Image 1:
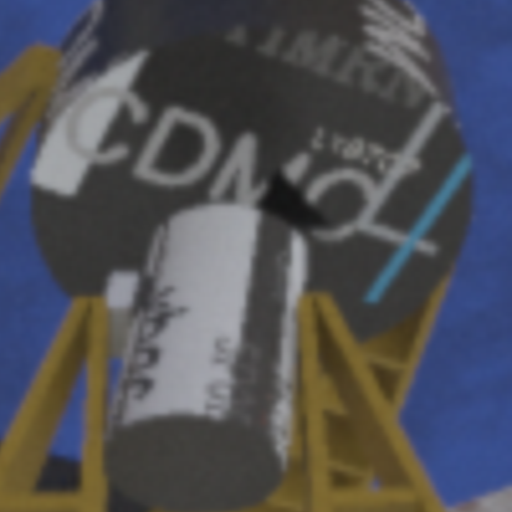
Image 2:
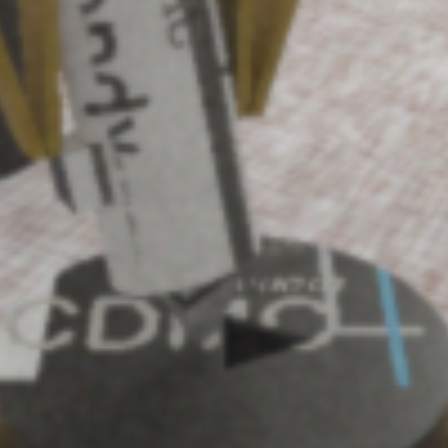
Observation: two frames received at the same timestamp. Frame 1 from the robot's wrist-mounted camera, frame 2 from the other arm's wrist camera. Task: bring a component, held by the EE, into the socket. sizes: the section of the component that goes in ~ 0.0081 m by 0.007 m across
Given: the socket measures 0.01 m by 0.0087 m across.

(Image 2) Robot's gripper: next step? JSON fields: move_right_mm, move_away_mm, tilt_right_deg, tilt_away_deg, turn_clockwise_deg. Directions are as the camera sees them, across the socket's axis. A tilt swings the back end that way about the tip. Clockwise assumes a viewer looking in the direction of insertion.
{"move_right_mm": 5.1, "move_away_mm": 0.9, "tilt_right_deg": 10, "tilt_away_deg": -6, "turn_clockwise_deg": 25}

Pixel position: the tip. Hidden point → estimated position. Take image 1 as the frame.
(236, 211)

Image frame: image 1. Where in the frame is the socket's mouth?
(282, 212)

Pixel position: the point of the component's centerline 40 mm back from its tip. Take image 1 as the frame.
(195, 445)

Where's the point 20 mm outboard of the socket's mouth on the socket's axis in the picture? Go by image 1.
(293, 344)

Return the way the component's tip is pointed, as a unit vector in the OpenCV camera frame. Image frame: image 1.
[0.08, -0.55, 0.83]

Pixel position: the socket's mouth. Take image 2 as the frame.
(252, 340)

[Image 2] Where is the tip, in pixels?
(202, 336)

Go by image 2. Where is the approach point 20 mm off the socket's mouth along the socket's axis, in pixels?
(254, 165)

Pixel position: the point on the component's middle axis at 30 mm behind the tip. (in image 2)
(142, 55)

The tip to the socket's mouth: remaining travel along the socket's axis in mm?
1 mm

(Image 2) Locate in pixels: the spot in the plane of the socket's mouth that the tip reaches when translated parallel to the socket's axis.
(202, 345)

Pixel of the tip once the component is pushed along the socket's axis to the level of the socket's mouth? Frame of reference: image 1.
(236, 204)

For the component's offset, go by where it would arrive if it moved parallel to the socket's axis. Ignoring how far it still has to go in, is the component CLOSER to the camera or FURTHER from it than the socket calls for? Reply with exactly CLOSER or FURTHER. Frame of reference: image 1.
CLOSER
